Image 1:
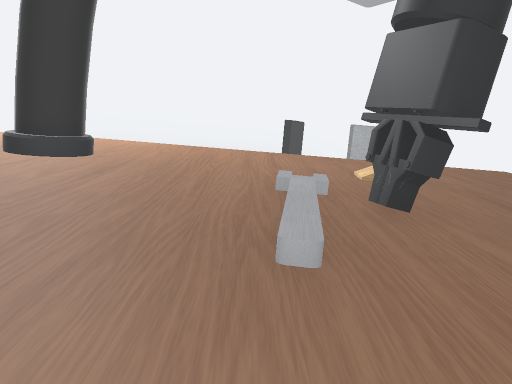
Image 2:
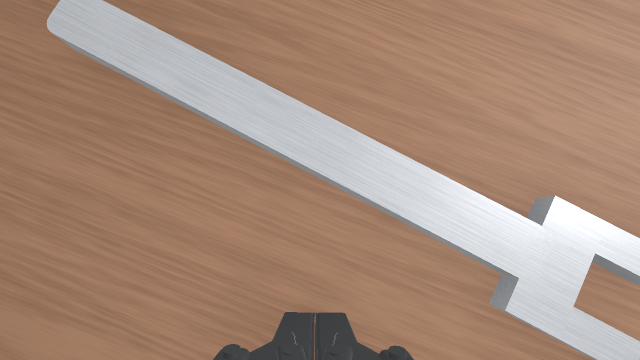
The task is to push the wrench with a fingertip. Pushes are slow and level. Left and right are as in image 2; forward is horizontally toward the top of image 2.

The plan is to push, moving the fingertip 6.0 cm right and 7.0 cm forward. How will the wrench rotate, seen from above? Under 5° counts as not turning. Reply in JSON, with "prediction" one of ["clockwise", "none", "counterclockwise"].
{"prediction": "counterclockwise"}
